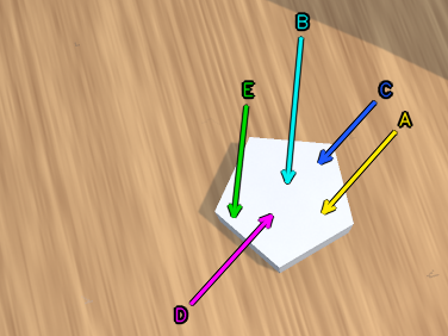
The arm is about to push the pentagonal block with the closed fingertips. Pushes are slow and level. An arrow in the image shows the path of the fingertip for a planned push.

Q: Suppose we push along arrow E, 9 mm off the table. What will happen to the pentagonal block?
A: It slides, and turns counterclockwise by about 45° (seen from above).
